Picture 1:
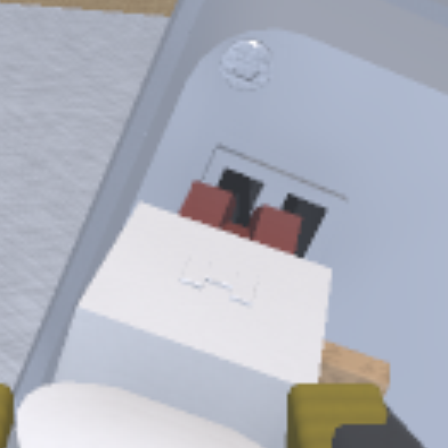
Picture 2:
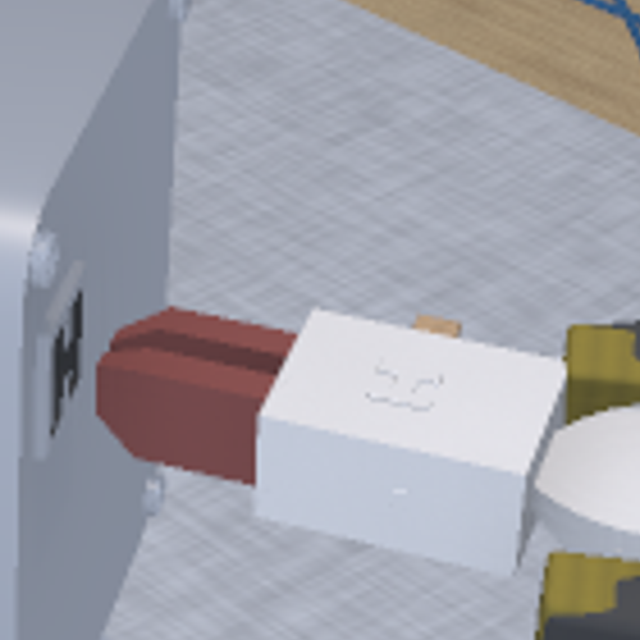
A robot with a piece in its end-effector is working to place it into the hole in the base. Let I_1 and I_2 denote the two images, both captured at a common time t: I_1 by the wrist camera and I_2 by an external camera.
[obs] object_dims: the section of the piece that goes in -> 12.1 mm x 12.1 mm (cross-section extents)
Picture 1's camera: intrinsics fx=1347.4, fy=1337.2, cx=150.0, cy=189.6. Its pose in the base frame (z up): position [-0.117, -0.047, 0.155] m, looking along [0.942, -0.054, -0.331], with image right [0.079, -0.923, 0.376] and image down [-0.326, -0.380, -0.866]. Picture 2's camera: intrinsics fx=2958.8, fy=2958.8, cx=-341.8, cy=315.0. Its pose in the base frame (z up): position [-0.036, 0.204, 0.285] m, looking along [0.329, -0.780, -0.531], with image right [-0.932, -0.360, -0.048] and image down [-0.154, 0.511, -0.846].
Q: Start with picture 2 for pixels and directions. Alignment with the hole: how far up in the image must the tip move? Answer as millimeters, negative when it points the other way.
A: 0
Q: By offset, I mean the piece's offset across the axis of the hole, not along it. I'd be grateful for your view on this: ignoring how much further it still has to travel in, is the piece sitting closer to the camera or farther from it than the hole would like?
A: closer
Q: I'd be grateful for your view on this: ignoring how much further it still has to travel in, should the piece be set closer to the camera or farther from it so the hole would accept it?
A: farther
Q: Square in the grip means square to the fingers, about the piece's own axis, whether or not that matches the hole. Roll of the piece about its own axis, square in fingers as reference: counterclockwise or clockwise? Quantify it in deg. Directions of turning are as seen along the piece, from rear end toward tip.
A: Clockwise, 17°
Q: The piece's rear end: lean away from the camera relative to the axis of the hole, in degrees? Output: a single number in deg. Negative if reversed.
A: -5
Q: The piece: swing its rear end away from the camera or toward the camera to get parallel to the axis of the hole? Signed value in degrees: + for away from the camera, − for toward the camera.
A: 5
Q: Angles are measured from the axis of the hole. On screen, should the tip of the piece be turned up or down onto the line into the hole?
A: down
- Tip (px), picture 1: (235, 233)
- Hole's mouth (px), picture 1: (254, 235)
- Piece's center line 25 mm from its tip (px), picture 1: (206, 316)
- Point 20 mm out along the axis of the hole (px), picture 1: (252, 305)
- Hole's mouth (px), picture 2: (67, 360)
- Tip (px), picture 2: (107, 372)
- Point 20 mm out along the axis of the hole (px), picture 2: (245, 390)
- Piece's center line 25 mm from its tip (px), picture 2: (330, 421)
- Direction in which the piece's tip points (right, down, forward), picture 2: [-0.89, -0.20, 0.40]
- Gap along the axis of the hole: 5 mm
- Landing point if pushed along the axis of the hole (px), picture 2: (61, 364)
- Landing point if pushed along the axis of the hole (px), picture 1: (236, 217)
